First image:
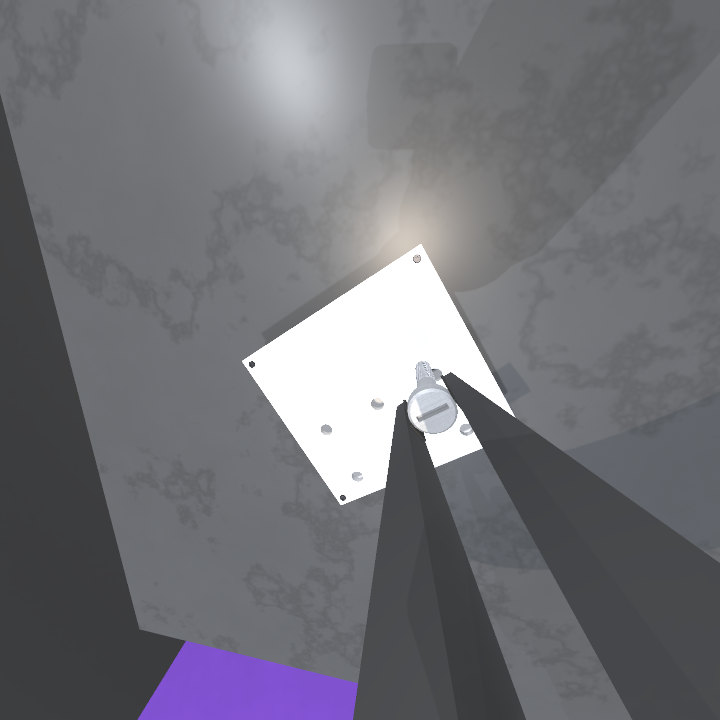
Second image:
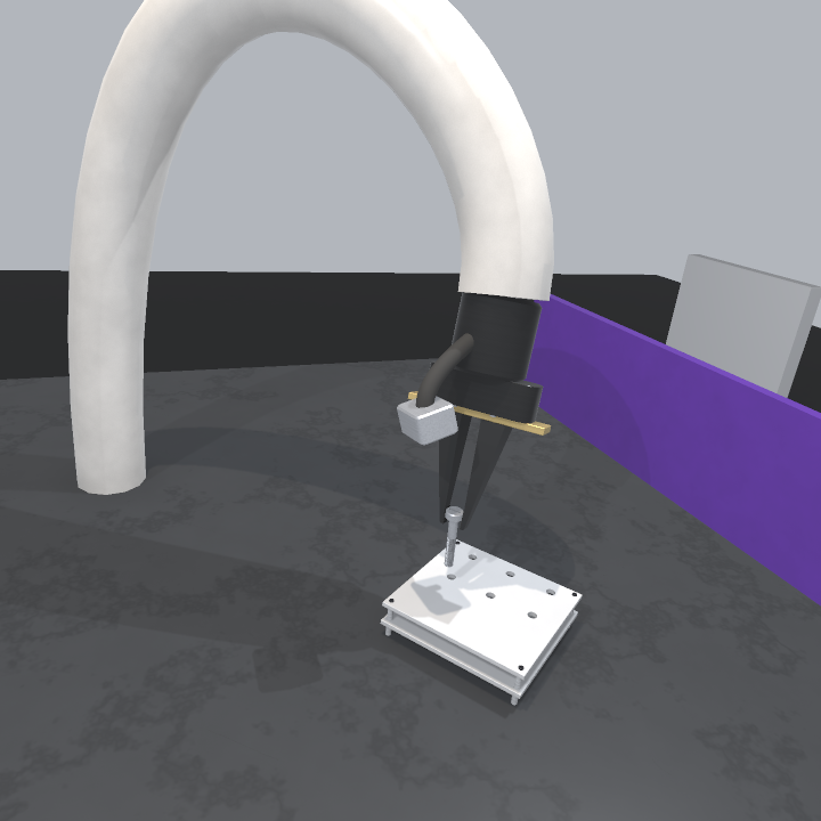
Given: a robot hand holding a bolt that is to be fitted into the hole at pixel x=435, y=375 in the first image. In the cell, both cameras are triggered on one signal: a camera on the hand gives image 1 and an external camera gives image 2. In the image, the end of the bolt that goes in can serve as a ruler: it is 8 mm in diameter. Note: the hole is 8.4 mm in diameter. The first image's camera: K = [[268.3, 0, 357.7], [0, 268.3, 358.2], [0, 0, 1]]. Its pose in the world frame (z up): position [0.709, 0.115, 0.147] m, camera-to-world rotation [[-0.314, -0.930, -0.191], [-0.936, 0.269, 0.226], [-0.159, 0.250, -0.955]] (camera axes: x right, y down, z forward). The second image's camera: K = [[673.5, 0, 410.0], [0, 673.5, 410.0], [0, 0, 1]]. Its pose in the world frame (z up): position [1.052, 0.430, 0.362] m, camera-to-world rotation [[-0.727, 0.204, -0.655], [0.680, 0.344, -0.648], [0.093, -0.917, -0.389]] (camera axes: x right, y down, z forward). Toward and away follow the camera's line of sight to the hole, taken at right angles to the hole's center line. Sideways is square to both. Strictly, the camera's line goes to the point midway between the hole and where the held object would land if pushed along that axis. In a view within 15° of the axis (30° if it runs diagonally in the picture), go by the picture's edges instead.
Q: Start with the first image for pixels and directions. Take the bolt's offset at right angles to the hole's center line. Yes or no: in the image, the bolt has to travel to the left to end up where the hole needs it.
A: No
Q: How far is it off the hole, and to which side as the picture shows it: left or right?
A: 5 mm to the left
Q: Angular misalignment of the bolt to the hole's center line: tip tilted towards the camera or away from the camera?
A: Away
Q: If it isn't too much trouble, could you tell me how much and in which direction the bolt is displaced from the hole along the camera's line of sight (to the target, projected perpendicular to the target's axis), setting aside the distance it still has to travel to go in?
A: 13 mm toward the camera
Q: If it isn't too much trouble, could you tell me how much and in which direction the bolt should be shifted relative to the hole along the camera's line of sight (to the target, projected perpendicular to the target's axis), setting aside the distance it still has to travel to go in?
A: 13 mm away from the camera
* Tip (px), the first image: (422, 367)
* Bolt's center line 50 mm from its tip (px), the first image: (430, 405)
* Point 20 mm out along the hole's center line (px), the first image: (439, 386)
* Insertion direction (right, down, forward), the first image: [0.16, -0.25, 0.96]
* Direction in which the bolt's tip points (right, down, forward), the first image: [0.18, -0.22, 0.96]
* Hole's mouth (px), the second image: (451, 576)
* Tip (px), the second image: (448, 564)
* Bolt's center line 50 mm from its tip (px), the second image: (454, 516)
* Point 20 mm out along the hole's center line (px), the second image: (454, 558)
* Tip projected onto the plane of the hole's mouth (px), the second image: (445, 585)
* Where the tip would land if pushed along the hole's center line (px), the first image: (420, 357)
